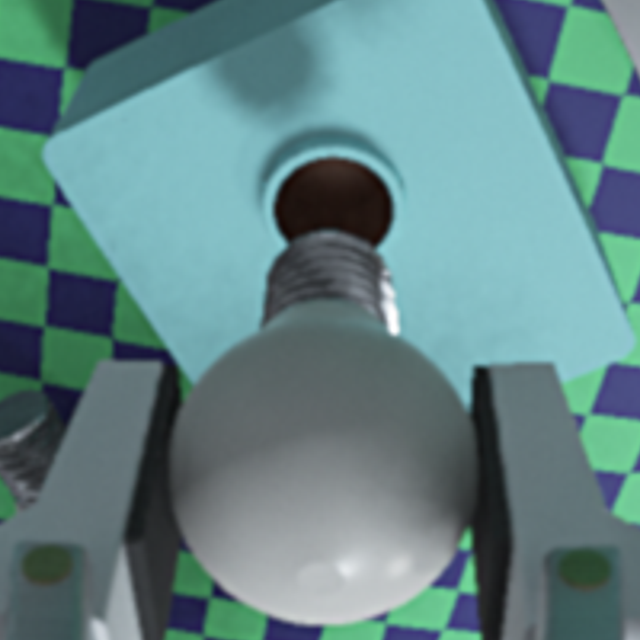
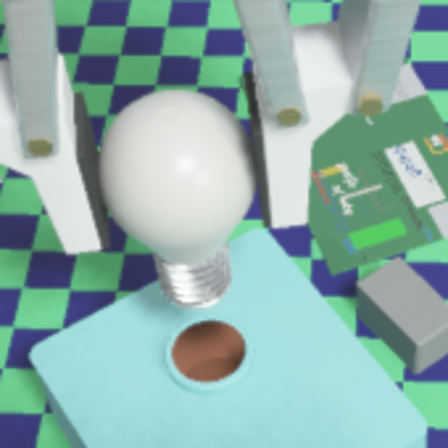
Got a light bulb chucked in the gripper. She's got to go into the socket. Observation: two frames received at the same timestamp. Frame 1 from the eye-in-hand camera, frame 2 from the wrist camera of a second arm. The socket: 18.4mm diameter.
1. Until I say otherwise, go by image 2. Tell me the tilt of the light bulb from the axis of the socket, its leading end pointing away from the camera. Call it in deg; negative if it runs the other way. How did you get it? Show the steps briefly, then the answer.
If it were straight, the light bulb would be seen about 38° from end-on
It's seen about 38° from end-on
Its rear end leans 38 - 38 = 0°
Answer: 0

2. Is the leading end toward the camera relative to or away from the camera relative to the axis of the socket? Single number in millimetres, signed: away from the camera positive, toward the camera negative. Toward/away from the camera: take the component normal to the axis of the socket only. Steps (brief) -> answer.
Image 2: leading end at (196, 281), socket at (208, 350)
Image 1: leading end at (329, 284), socket at (333, 211)
Let g be the gap along the axis, d the offset away from image 2's camera, and s the offset to the right in image 2
s ≈ 0.2 mm
In image 2 it looks 16.0 mm out along the axis: 0.57 g + 0.82 d = 16.0
In image 1 it looks 9.6 mm out along the axis: 0.48 g - 0.87 d - 0.11 s = 9.6
Solving: g = 24.5 mm, d = 2.5 mm
Answer: 2.5
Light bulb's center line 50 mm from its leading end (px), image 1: (321, 558)
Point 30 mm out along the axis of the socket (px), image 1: (328, 324)
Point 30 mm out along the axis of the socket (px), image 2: (194, 275)
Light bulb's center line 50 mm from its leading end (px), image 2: (169, 124)
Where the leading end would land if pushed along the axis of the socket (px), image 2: (207, 342)
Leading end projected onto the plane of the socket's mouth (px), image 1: (333, 196)

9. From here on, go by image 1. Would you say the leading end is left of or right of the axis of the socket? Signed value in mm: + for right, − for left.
-0.1

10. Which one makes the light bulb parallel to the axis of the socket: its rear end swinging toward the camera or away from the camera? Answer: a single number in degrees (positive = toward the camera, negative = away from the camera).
0

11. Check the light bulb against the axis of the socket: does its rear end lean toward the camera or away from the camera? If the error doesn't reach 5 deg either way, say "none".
none
